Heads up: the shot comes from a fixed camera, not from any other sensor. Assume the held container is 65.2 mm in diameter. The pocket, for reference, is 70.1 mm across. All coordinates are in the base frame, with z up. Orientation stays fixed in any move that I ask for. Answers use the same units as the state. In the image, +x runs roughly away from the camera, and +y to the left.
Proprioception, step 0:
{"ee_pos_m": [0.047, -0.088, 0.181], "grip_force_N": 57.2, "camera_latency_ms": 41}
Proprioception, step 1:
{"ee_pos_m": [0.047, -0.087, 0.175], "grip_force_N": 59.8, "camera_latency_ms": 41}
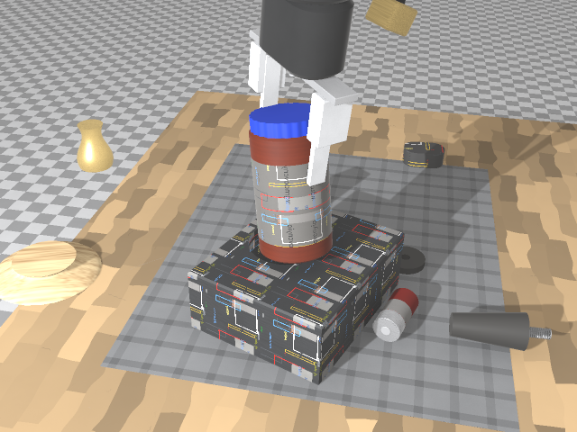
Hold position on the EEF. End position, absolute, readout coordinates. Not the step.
[0.047, -0.087, 0.175]
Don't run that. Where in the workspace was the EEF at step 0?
[0.047, -0.088, 0.181]
